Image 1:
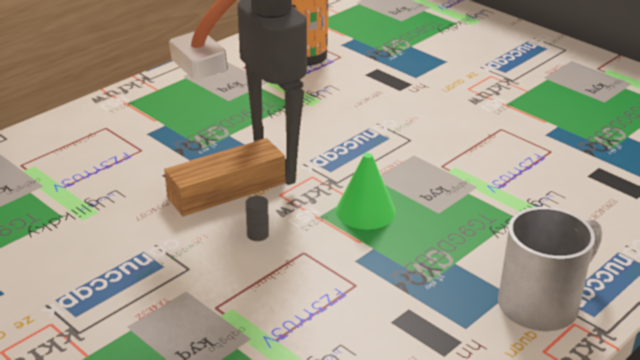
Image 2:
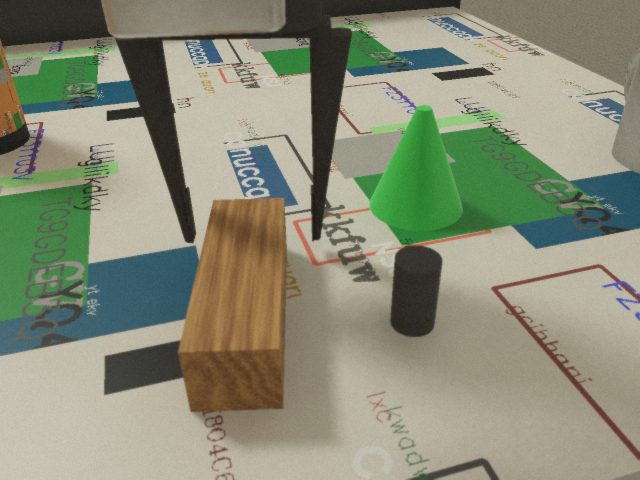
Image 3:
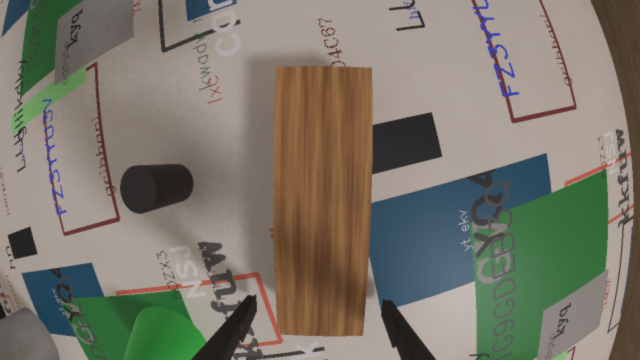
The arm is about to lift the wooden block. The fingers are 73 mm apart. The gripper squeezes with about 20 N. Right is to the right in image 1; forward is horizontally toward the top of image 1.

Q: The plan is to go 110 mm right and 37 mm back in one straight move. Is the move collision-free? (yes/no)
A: no
